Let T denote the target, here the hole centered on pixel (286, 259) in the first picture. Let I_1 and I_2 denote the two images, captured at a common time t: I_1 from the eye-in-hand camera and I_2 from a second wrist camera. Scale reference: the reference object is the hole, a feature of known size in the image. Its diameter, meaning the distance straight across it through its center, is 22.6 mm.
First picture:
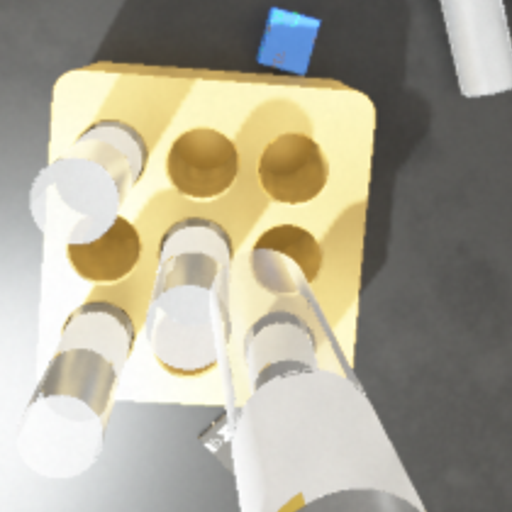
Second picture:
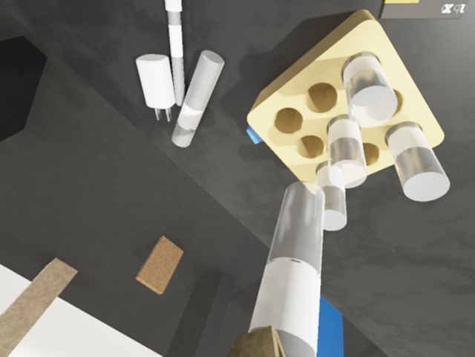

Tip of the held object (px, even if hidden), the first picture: (258, 295)
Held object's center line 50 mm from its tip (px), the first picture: (304, 436)
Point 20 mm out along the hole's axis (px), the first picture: (293, 281)
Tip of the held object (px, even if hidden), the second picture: (304, 195)
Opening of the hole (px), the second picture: (320, 99)
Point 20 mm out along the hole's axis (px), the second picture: (320, 111)
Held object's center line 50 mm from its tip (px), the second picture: (292, 274)
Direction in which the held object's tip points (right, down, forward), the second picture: [0.30, -0.56, 0.77]
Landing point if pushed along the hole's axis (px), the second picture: (311, 127)
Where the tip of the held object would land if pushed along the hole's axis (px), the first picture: (245, 203)

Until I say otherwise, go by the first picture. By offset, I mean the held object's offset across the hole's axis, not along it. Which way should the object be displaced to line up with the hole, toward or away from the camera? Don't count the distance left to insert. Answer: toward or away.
away

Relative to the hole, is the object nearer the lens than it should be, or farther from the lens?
Nearer

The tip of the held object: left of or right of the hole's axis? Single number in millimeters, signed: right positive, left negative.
-9.0

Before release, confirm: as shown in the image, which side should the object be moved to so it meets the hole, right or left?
Right

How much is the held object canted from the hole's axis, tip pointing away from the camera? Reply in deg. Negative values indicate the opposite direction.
-3

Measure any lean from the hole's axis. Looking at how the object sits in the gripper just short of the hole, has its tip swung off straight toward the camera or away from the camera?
Its tip has swung 3° toward the camera.

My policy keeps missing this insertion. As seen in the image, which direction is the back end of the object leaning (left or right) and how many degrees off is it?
Right, 4 degrees

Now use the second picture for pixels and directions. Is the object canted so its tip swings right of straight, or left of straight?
Right

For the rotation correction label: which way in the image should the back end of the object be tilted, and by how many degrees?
Right, 2°
